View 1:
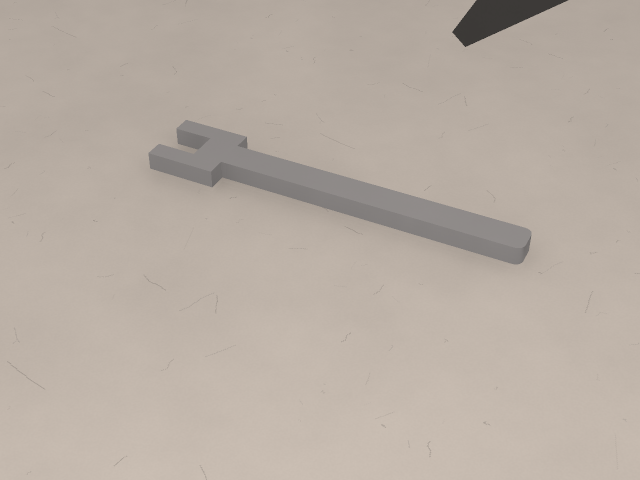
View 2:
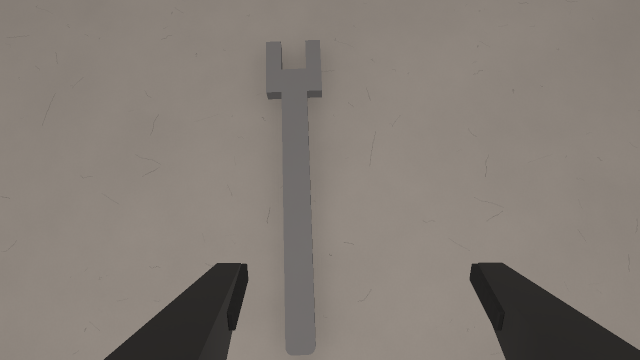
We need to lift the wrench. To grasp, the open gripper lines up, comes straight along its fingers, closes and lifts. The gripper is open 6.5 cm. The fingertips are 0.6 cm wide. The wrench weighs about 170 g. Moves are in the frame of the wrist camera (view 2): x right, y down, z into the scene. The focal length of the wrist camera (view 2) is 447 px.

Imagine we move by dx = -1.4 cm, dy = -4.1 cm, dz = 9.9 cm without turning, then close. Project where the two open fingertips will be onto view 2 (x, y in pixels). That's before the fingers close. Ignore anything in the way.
(251, 152) and (377, 151)

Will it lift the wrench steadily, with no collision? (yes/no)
no

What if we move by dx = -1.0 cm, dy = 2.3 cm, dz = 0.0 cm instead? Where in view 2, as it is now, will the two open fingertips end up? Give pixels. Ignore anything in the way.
(214, 351) and (436, 351)

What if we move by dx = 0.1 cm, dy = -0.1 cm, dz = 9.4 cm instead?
(280, 231) and (409, 231)
